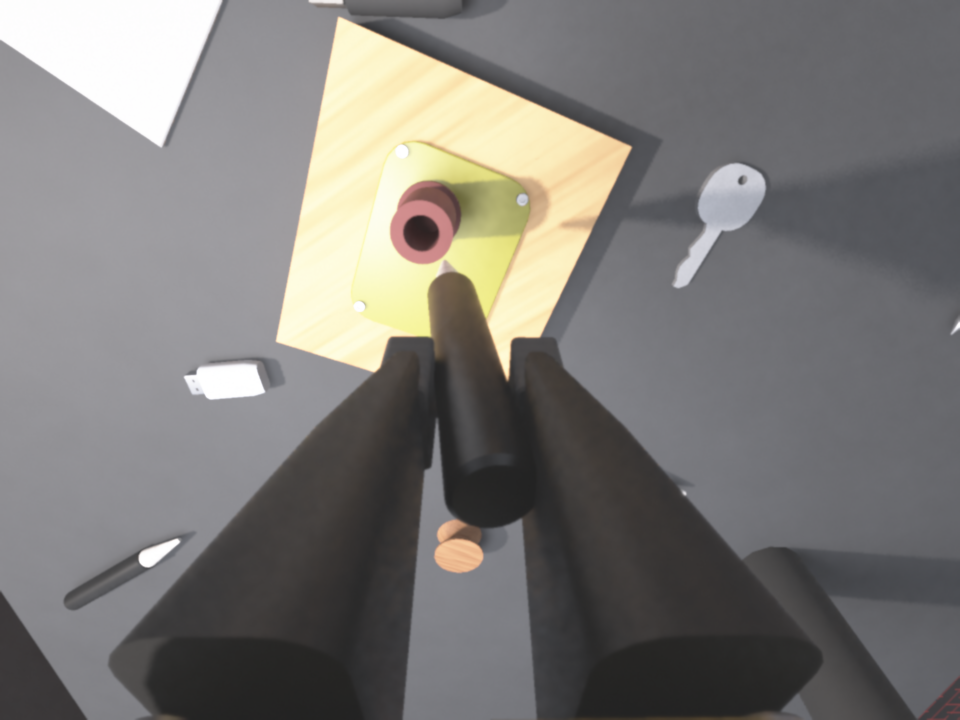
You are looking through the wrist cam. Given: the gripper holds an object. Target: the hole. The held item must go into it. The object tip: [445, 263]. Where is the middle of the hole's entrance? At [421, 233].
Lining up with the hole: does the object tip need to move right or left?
Left
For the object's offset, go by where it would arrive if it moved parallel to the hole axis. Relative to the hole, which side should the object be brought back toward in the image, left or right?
Left
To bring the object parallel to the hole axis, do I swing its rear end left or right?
Left
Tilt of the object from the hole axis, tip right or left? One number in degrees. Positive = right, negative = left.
-7
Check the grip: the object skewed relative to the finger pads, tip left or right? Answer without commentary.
Left
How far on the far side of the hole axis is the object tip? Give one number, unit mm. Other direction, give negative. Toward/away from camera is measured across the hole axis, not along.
5
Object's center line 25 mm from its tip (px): [450, 289]
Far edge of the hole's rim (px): [416, 250]
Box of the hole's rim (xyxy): [403, 214, 439, 251]
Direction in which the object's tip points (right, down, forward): [-0.13, -0.48, 0.87]
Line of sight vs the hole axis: 14°
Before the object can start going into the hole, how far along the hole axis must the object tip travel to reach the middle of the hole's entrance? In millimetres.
Can't tell exactly when looking along the axis: about 0 to 13 mm. A look from the side would settle it.
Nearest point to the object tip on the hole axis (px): [418, 239]
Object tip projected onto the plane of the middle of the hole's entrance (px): [446, 256]
